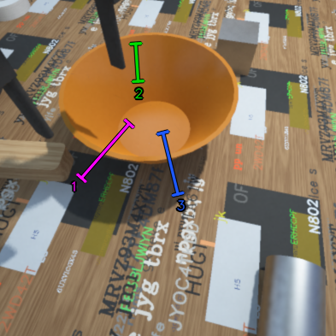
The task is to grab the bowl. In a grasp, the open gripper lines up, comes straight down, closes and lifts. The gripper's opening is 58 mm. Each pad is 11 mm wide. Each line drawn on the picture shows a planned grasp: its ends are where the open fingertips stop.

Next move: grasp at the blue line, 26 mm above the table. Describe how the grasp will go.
It swings in the fingers, since they grip too far from its center of mass.
